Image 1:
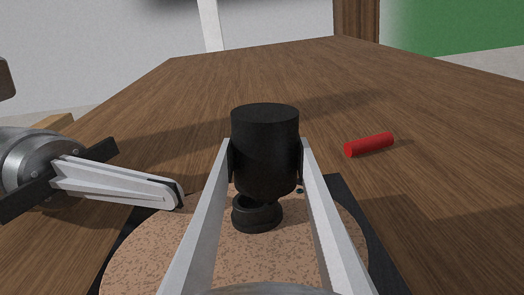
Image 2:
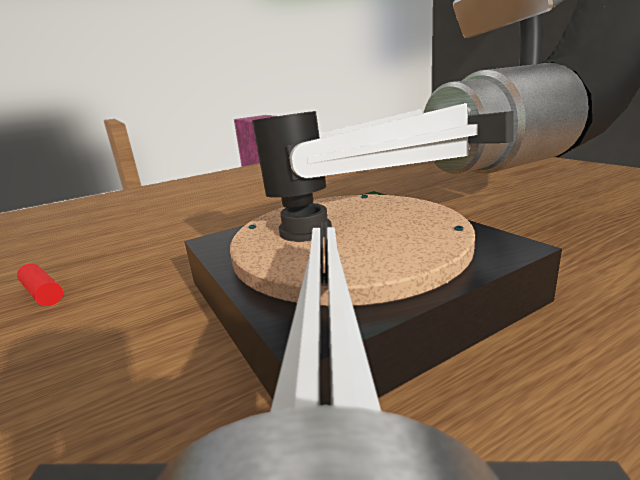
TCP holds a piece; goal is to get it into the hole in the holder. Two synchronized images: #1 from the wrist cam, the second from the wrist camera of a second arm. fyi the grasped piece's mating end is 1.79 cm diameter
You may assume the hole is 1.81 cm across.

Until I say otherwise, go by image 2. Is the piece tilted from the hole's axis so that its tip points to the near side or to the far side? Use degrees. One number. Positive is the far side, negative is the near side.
-6
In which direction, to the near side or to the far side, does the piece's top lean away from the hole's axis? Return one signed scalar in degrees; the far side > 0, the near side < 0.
6
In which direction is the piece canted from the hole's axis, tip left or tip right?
Right
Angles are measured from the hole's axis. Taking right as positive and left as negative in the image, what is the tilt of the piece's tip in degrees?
3°
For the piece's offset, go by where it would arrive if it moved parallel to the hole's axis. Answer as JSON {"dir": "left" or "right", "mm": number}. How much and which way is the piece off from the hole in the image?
{"dir": "left", "mm": 2.4}
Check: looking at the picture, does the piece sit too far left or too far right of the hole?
Too far left
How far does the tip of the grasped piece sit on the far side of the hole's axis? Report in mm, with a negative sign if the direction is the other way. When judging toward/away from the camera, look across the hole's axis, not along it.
6.1
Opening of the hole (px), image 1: [254, 198]
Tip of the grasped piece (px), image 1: [265, 194]
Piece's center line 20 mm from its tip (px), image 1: [265, 162]
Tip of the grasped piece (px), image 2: [298, 204]
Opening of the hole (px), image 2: [303, 210]
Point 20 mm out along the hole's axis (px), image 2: [299, 174]
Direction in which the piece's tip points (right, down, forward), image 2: [0.14, 0.95, 0.29]
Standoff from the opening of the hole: 1.8 mm
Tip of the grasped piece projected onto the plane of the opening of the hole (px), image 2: [298, 207]
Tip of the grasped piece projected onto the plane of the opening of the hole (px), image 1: [266, 197]
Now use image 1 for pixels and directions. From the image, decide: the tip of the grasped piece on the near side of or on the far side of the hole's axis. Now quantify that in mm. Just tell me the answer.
0.7 mm to the near side
